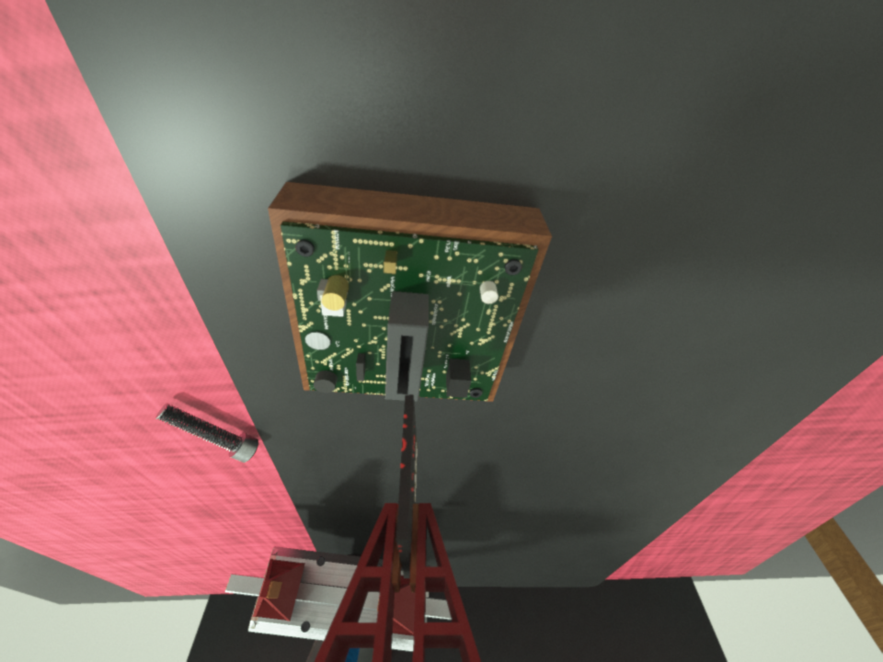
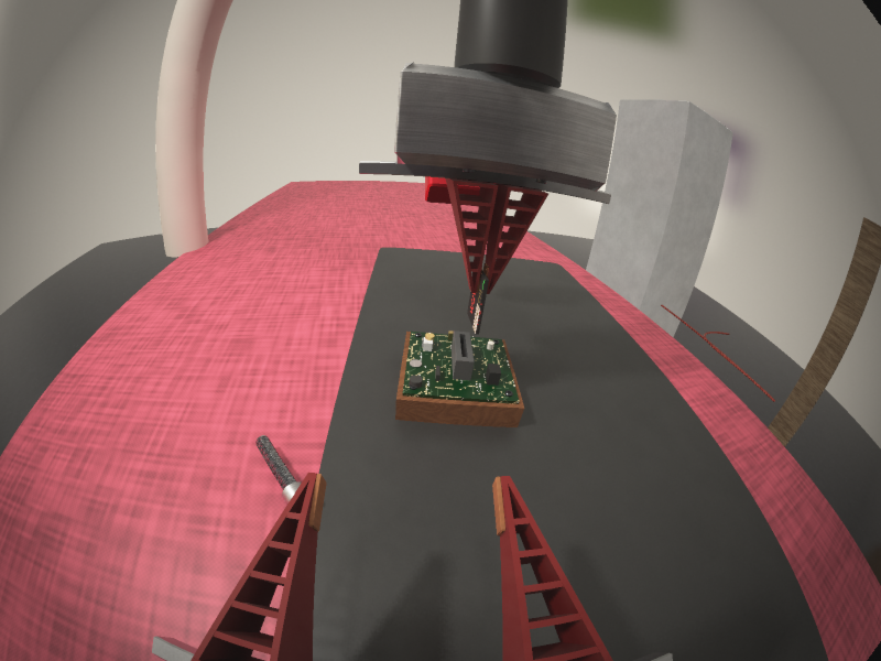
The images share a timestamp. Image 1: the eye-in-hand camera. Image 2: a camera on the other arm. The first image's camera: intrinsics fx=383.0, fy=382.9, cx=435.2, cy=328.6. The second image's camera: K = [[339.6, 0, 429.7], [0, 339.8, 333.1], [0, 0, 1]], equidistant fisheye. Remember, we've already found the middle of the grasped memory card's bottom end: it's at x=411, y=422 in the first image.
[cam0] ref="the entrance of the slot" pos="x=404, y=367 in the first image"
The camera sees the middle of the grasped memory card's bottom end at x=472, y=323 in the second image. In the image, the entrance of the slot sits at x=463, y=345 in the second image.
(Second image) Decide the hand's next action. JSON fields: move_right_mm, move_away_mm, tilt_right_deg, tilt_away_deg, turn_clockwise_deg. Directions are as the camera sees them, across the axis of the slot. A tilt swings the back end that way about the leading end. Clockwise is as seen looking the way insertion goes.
{"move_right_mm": -3.1, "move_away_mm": 2.0, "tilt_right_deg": 0, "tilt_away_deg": 0, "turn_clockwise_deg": 6}

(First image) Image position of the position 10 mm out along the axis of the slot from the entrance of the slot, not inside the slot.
x=402, y=395

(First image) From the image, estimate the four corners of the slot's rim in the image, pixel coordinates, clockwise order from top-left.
x=400, y=335, x=413, y=336, x=407, y=394, x=396, y=393

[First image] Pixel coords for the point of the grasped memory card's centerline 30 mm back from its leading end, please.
x=406, y=550

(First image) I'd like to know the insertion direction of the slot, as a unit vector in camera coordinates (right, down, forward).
[-0.01, -0.68, 0.73]

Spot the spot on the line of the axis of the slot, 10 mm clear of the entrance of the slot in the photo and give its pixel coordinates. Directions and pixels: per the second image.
x=465, y=330

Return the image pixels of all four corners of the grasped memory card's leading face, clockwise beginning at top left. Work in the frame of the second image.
x=467, y=313, x=470, y=313, x=478, y=334, x=475, y=334

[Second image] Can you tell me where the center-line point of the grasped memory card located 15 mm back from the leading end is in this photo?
x=476, y=299

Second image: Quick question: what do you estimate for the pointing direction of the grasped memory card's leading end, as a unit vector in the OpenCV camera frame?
[-0.09, 0.85, 0.52]

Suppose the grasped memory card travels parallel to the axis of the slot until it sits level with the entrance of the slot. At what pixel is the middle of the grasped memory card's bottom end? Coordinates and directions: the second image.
x=468, y=347

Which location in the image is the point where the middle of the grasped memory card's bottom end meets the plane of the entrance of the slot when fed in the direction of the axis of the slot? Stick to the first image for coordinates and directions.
x=413, y=373
